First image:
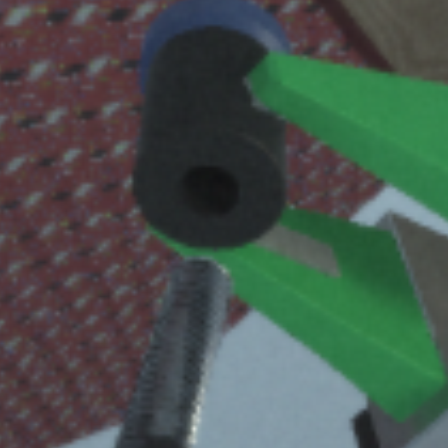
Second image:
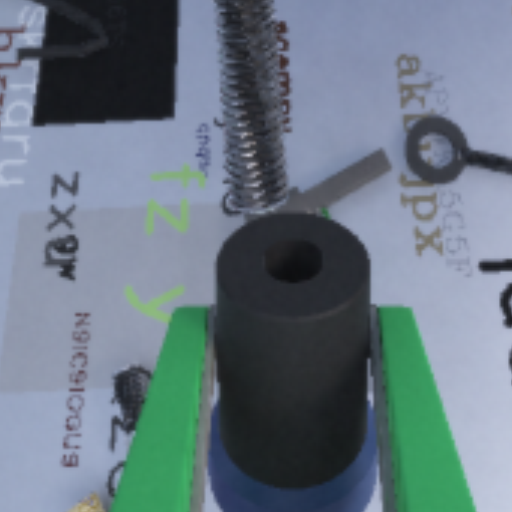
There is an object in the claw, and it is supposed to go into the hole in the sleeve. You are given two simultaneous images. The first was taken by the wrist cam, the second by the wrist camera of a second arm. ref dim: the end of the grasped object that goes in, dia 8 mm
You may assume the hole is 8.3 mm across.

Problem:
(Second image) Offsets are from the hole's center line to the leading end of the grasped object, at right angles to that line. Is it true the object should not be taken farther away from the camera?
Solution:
No

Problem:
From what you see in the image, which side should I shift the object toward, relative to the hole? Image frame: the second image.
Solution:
The right

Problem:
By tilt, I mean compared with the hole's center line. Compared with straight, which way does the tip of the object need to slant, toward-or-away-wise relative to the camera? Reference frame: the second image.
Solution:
Away from the camera

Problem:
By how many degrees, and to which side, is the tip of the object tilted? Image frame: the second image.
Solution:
4° to the right

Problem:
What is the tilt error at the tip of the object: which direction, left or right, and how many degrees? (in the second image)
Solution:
Right, 4°

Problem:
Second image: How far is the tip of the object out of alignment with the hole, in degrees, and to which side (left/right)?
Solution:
4 degrees, right
